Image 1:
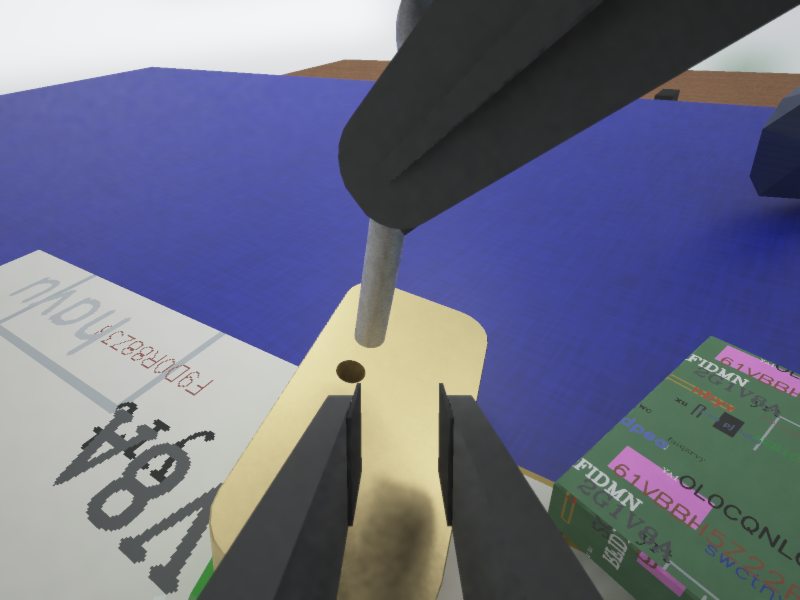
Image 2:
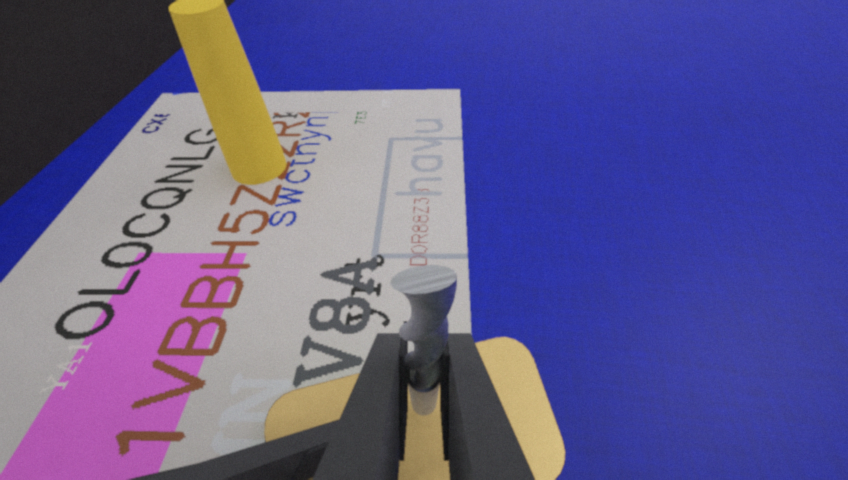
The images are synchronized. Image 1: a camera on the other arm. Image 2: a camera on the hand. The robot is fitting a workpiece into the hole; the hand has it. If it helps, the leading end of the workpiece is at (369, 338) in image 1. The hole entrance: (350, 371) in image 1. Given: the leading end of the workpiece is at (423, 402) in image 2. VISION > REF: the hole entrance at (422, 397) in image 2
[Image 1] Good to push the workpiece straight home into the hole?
Not yet. Swing the workpiece's rear end 4° to the right, pivoting on its leading end. Shift the workpiece 3 mm to the left and 1 mm further from the camera. Then push it straight in.

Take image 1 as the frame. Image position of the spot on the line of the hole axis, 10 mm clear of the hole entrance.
(356, 346)

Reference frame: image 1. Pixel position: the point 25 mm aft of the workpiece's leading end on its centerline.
(382, 256)

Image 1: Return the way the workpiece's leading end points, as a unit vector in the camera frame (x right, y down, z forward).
[-0.16, 0.74, 0.65]

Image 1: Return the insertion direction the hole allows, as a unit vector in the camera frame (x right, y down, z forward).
[-0.22, 0.74, 0.63]

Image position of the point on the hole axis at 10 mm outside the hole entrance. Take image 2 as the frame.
(423, 394)

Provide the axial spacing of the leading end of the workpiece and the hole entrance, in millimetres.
15 mm

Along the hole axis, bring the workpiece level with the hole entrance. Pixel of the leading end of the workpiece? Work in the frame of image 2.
(421, 406)

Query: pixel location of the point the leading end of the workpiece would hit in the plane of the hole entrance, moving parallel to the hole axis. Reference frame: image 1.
(359, 377)

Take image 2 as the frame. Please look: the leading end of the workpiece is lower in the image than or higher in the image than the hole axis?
Lower

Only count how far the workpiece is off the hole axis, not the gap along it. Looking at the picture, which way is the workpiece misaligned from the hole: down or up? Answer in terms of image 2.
Down

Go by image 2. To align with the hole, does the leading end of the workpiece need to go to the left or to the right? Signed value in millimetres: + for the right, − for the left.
0
